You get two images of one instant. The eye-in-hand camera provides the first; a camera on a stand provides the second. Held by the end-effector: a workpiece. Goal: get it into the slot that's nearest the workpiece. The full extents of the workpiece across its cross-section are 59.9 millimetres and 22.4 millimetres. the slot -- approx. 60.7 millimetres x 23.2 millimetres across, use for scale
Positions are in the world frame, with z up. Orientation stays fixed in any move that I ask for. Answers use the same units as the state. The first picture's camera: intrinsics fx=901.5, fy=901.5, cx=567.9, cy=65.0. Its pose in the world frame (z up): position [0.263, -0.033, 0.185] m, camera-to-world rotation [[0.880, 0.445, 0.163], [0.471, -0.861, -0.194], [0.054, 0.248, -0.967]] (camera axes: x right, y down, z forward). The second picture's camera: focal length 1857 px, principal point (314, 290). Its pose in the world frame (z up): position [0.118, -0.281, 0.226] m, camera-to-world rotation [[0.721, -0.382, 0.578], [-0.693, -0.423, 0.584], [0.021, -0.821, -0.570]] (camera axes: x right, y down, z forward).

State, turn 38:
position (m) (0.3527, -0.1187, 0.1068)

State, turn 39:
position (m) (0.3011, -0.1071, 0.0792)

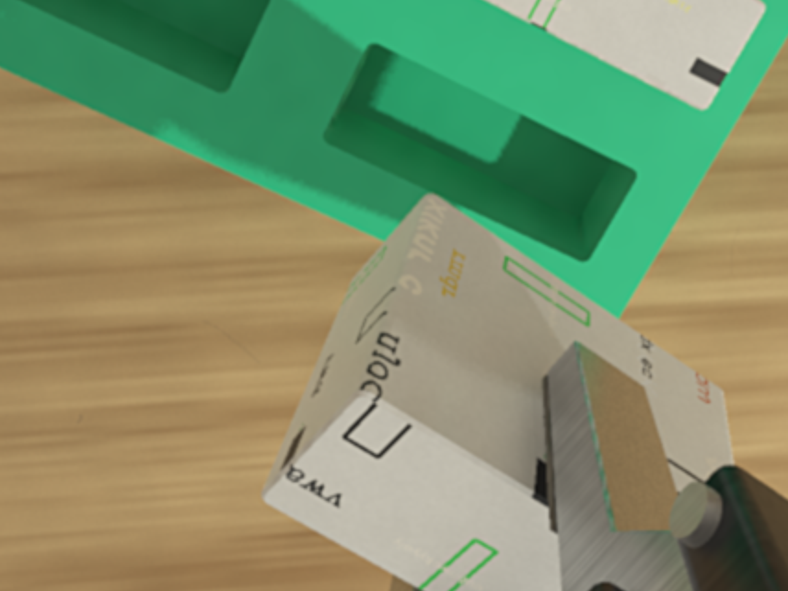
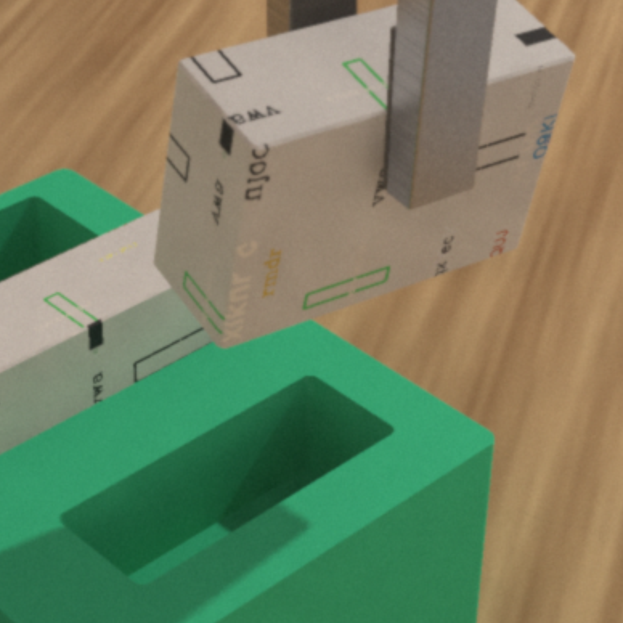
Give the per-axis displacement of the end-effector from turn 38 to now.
(-0.0516, 0.0116, -0.0276)
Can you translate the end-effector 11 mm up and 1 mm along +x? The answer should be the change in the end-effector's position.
(0.0010, 0.0000, 0.0110)
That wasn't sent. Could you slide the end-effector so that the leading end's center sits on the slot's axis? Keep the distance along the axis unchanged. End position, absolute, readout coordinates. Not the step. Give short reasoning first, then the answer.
Now at (0.3011, -0.1071, 0.0792)
Move by (-0.0167, 0.0085, 0.0000)
x: 0.3011 - 0.0167 = 0.2844
y: -0.1071 + 0.0085 = -0.0986
z: 0.0792 + 0.0000 = 0.0792
Answer: (0.2844, -0.0986, 0.0792)
